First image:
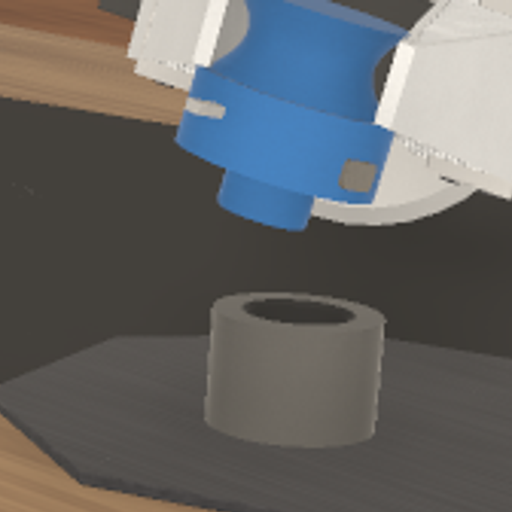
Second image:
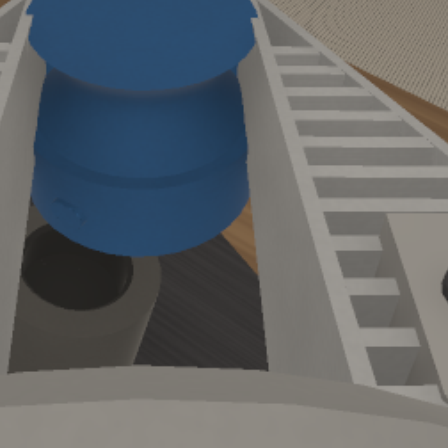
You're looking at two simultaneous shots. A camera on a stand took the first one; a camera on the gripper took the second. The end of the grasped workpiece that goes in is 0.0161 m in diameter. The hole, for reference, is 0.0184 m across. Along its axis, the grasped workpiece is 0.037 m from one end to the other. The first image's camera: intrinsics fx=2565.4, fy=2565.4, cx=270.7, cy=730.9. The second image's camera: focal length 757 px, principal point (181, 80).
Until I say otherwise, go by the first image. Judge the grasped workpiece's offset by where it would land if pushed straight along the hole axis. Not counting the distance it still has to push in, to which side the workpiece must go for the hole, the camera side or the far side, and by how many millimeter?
To the camera side, 0.7 mm.
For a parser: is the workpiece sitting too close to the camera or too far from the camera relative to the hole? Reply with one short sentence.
It is too far from the camera.
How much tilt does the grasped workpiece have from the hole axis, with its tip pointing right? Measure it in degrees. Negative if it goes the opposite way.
-12.6
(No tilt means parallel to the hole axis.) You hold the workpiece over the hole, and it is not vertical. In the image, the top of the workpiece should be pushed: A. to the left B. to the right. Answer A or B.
A
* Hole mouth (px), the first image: (298, 311)
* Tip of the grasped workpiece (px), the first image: (260, 215)
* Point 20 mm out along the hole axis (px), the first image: (308, 197)
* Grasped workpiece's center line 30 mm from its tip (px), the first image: (312, 44)
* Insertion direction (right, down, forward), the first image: [-0.08, 0.93, 0.37]
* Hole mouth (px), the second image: (76, 262)
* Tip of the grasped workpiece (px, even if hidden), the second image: (141, 201)
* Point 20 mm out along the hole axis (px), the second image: (98, 179)
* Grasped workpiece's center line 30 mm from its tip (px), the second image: (142, 55)
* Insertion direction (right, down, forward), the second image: [-0.25, 0.80, 0.55]
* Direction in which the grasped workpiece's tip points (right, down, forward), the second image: [-0.04, 0.78, 0.62]
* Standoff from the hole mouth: 16.0 mm
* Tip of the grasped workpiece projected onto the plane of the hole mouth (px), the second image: (121, 266)
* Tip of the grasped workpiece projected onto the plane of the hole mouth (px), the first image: (254, 307)
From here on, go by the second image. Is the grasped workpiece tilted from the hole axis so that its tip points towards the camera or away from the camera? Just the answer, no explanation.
Away
